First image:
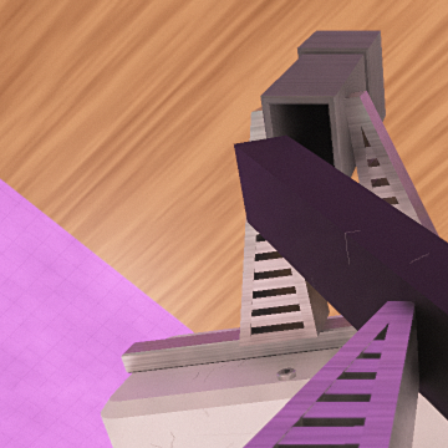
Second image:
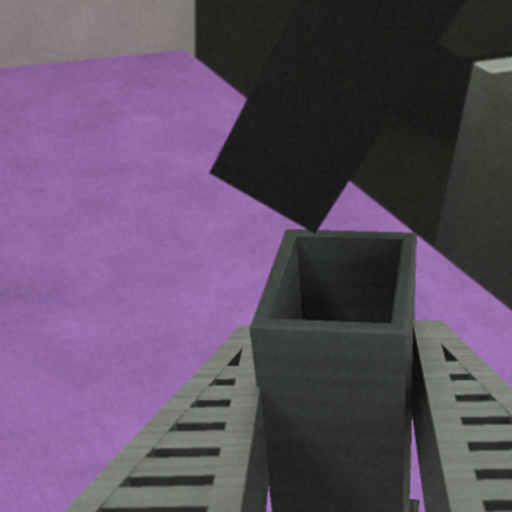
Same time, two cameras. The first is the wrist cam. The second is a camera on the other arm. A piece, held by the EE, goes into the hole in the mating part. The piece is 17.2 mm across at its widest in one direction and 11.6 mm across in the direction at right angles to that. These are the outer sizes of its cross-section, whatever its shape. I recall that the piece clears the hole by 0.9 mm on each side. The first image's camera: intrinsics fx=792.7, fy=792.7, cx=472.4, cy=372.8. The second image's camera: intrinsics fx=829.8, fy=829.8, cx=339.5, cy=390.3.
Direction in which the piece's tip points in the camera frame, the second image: [-0.50, 0.64, 0.58]
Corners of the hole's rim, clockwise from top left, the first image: (268, 104), (328, 104), (336, 186), (279, 186)
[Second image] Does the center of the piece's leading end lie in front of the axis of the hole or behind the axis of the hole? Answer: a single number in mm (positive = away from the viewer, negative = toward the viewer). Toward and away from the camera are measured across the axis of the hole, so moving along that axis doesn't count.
-2
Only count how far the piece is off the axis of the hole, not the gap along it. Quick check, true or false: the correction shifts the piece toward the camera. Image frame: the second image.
False
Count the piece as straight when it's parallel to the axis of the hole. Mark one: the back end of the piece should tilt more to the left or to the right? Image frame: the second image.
left
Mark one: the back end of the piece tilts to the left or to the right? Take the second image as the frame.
right
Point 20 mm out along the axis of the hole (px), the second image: (332, 104)
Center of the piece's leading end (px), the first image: (266, 178)
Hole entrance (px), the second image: (339, 274)
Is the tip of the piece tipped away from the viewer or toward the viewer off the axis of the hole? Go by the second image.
Away
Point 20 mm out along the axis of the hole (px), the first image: (284, 174)
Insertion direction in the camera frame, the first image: [0.01, -0.53, 0.85]
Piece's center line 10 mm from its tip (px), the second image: (324, 85)
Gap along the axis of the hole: 14 mm
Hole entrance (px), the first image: (303, 146)
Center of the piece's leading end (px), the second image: (278, 167)
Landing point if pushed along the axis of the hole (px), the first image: (280, 158)
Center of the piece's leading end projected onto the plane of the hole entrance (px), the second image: (288, 285)
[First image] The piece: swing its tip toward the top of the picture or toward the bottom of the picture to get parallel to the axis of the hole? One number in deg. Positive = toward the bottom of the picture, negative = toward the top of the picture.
0
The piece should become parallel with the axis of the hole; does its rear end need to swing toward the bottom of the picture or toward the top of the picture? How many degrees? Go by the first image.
0 degrees
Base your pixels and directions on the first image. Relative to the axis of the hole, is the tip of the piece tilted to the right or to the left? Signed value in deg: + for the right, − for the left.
-32
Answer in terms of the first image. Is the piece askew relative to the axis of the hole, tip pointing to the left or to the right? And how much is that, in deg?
32 degrees left
